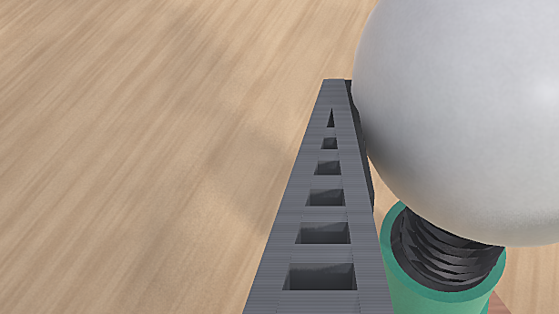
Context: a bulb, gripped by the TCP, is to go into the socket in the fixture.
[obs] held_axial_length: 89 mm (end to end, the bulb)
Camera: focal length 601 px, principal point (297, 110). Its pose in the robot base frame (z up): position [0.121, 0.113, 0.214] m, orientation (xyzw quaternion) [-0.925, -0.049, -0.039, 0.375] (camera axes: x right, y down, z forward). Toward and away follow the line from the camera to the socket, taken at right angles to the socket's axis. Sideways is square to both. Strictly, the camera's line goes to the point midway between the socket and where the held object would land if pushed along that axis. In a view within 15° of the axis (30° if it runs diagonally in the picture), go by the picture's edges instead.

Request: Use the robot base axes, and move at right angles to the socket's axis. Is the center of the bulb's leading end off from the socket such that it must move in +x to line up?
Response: no
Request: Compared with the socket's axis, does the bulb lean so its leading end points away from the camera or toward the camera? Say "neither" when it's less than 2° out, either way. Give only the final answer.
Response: neither
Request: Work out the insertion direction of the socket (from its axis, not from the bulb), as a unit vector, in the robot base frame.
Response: [0.11, 0.06, -0.99]
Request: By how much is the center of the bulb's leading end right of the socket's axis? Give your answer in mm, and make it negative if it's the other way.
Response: 1.1
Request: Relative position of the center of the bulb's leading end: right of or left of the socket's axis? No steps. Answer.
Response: right
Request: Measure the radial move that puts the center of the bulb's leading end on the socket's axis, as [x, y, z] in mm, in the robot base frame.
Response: [-1.2, -0.1, -0.1]
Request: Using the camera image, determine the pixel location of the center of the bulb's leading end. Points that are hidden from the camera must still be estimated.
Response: (447, 242)
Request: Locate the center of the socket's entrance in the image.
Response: (442, 242)
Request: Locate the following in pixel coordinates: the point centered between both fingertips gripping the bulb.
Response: (487, 114)
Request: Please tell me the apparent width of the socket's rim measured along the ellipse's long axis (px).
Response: 109 px
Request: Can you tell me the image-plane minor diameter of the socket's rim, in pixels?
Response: 89 px
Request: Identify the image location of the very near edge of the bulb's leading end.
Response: (432, 280)
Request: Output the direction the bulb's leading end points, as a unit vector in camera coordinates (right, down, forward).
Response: [0.00, 0.65, 0.76]
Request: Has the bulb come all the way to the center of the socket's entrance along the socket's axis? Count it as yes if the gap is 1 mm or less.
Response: yes
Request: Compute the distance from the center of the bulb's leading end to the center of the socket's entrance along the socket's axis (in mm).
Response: 0.2 mm
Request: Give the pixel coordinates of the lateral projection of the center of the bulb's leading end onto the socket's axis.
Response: (442, 242)
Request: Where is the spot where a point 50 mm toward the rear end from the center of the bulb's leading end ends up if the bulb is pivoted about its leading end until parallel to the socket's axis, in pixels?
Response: (494, 120)
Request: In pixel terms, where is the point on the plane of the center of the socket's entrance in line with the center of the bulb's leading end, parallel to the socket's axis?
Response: (447, 242)
